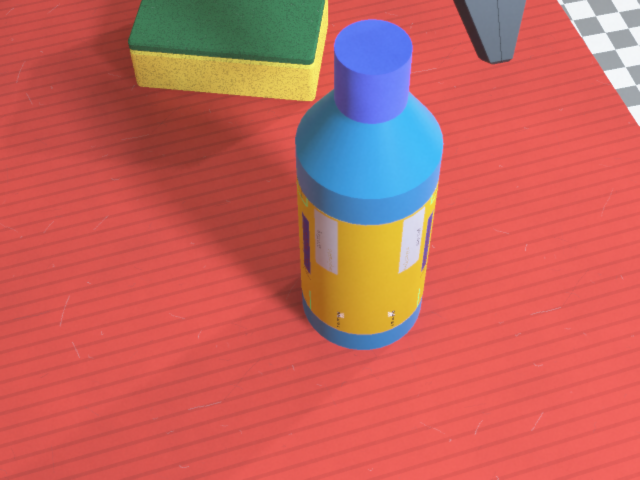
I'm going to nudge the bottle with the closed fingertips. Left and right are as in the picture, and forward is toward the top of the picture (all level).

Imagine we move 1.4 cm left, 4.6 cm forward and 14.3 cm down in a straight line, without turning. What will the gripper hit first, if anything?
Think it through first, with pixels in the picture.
Path of the gripper's tip: [495, 61] to [421, 197]
Height above the table: 15.6 cm to 1.3 cm
Nothing is in the way.
Answer: Nothing
